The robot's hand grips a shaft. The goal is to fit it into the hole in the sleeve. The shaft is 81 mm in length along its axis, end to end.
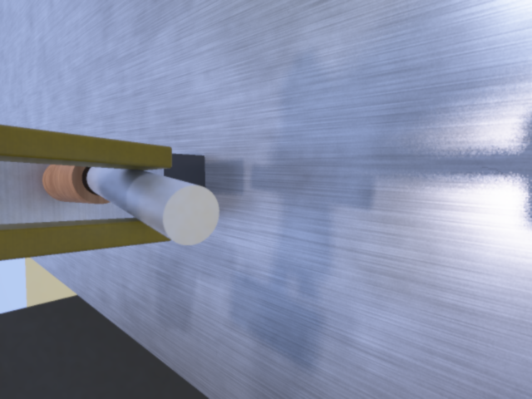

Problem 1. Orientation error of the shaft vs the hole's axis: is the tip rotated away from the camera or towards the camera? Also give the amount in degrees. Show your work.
Tip at [106, 178]
50 mm back along its center line: [147, 196]
If it were straight, that would be at [167, 174]
The difference has a component of 20.4 px towards the camera
At about 2.82 px/mm, that's 20.4 / 2.82 = 7.2 mm
Its back end leans asin(7.2 / 50) = 8° that way, so its tip points away from the camera
Final answer: 8 degrees away
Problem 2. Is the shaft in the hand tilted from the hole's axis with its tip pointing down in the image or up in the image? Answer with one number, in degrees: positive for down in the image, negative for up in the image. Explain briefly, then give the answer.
Tip at [106, 178]
50 mm back along its center line: [147, 196]
If it were straight, that would be at [167, 174]
The difference has a component of 20.0 px down in the image
At about 3.05 px/mm, that's 20.0 / 3.05 = 6.6 mm
Its back end leans asin(6.6 / 50) = 8° that way, so its tip points up in the image
Final answer: -8
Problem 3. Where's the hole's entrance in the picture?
[100, 178]
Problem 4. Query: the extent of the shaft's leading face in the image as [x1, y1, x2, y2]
[87, 161, 124, 195]
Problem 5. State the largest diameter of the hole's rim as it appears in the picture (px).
37
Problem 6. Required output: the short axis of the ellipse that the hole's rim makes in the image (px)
34
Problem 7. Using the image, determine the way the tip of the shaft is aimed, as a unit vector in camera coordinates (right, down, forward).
[-0.65, -0.16, 0.75]
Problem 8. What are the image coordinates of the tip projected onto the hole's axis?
[108, 178]
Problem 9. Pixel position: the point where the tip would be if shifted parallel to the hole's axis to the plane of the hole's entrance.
[99, 178]
